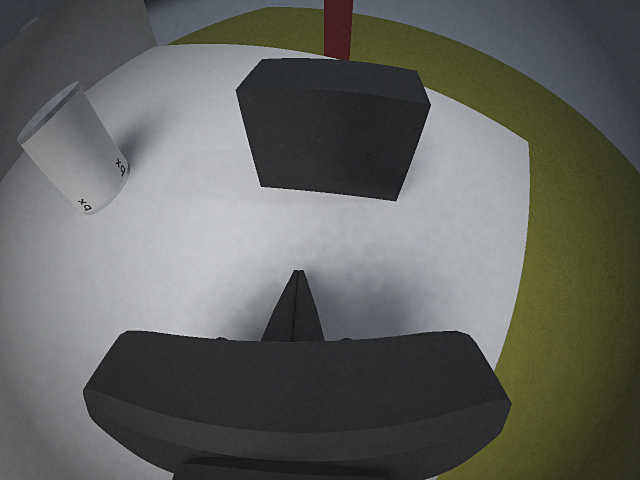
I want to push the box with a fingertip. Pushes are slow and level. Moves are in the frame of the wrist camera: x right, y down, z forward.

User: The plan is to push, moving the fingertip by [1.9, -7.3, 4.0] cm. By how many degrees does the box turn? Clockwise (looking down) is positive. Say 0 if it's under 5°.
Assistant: 0
